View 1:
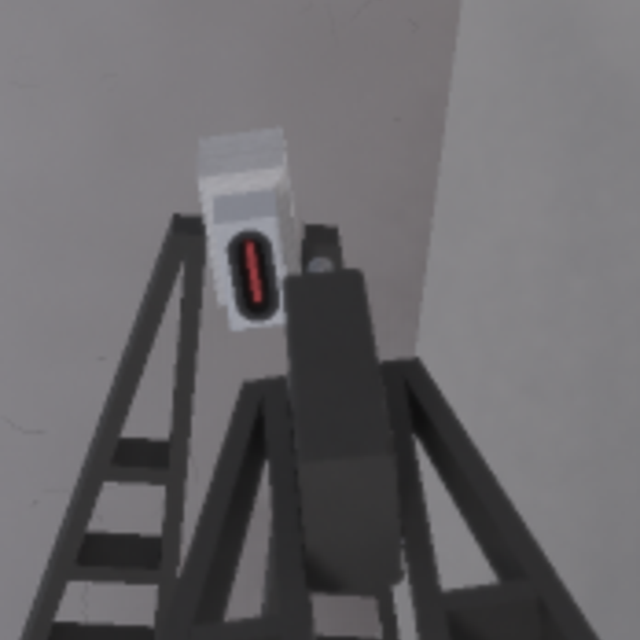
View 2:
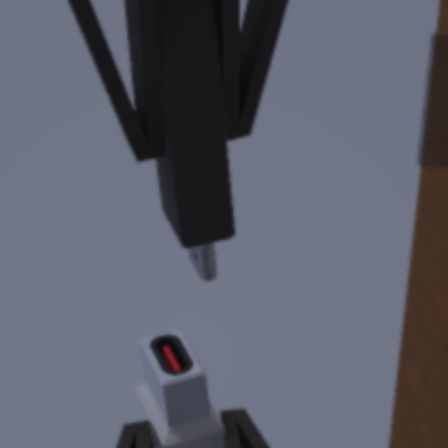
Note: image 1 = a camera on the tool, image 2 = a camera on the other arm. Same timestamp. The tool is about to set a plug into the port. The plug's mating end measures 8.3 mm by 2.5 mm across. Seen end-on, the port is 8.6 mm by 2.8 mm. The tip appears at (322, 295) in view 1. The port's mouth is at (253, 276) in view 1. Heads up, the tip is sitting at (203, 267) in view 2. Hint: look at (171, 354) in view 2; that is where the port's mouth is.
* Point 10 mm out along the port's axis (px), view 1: (255, 318)
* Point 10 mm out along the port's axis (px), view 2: (163, 297)
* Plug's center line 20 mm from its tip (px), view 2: (188, 138)
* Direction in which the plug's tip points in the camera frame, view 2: [0.10, 0.80, 0.59]
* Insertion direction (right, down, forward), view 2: [0.10, 0.80, 0.59]
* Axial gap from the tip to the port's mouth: 12 mm
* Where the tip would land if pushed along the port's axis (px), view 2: (210, 334)
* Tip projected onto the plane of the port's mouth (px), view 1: (317, 247)

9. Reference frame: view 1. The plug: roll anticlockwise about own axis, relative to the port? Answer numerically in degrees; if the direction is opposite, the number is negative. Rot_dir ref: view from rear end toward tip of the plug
-2.8

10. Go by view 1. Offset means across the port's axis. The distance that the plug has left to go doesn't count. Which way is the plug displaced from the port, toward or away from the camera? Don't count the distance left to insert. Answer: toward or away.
toward

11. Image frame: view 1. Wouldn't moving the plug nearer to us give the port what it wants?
No

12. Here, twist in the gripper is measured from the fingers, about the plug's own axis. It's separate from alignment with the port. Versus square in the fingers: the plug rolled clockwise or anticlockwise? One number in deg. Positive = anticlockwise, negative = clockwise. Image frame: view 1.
-2.8

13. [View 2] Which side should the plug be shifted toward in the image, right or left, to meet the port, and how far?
Left, 6 mm
